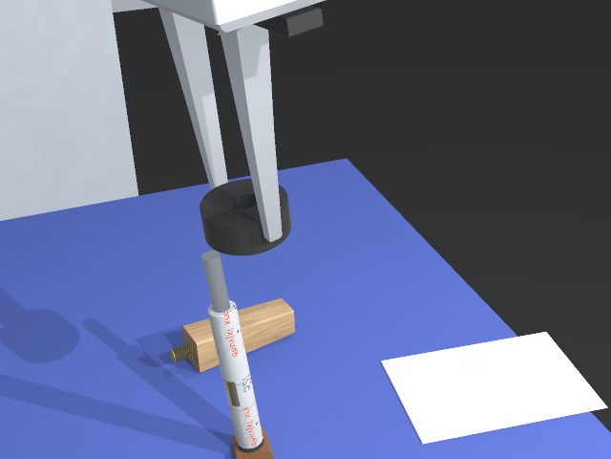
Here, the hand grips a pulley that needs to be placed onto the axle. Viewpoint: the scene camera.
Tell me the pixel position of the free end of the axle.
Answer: [210, 255]

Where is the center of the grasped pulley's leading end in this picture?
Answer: [248, 231]

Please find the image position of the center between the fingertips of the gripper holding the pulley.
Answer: [247, 220]

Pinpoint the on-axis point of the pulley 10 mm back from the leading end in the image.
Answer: [245, 211]

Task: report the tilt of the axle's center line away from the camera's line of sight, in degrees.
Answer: 59

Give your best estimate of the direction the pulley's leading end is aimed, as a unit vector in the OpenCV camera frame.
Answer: [0.09, 0.83, 0.55]

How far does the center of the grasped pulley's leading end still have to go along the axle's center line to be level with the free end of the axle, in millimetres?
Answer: 55.8 mm

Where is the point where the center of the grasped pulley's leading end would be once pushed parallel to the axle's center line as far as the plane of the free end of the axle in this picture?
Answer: [267, 335]

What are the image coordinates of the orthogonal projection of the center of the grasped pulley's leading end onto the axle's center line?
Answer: [190, 162]

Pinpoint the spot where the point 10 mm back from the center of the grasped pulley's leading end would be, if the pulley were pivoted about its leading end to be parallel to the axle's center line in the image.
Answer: [244, 211]

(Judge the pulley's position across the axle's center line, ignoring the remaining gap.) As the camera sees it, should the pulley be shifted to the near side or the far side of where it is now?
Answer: the far side

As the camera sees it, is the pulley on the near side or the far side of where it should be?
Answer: the near side

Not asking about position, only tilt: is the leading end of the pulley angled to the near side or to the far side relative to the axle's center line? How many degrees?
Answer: 3 degrees to the far side

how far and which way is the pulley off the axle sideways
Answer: 19.8 mm right

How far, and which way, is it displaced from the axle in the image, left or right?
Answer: 19.8 mm right

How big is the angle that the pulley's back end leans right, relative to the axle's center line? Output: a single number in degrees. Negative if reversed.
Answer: 1
